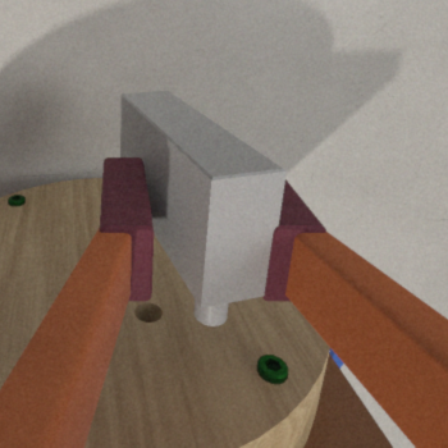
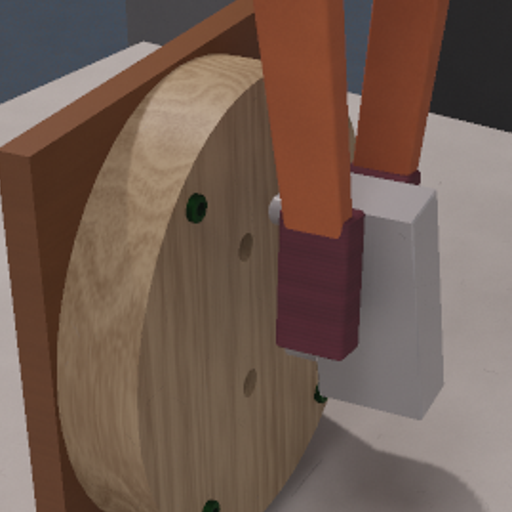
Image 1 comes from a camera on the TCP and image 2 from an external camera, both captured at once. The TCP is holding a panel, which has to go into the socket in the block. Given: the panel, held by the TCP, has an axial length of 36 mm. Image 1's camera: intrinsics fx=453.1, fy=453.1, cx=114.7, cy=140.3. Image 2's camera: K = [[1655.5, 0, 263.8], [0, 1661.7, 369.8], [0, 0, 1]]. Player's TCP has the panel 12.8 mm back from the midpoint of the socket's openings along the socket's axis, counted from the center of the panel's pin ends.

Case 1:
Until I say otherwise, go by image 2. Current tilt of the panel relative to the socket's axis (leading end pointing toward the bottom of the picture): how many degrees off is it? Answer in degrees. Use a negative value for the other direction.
0
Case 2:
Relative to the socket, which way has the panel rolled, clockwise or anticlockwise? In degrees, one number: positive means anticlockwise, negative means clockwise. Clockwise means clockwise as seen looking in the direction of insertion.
9
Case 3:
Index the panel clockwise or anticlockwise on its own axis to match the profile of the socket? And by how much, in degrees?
9° clockwise
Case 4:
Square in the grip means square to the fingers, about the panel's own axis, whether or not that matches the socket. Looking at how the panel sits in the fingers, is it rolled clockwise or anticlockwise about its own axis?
anticlockwise
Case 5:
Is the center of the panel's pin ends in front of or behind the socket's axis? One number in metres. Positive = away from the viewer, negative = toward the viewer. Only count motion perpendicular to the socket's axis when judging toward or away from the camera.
-0.0146
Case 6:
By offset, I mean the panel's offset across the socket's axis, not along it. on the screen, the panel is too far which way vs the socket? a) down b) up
b
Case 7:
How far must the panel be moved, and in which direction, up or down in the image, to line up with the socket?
10.9 mm down
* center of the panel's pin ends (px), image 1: (176, 263)
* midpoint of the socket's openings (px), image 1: (137, 266)
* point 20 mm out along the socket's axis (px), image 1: (139, 205)
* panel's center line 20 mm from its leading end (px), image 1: (180, 189)
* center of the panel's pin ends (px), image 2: (282, 276)
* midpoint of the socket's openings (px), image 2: (248, 316)
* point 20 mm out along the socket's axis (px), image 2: (323, 334)
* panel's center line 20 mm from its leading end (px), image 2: (362, 294)
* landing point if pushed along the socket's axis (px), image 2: (232, 265)
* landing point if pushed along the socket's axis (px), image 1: (173, 306)
